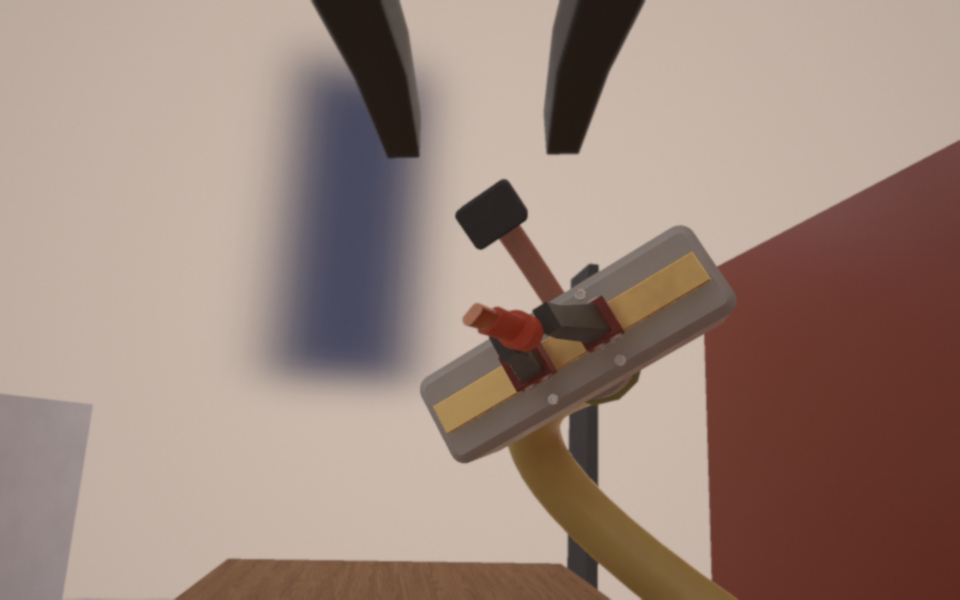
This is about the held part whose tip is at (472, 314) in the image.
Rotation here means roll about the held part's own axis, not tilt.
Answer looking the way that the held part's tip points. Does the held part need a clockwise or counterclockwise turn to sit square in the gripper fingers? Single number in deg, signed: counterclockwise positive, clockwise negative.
19.0
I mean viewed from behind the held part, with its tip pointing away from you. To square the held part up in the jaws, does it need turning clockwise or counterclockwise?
Counterclockwise
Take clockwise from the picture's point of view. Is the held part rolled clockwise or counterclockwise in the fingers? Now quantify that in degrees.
Counterclockwise, 19.0°
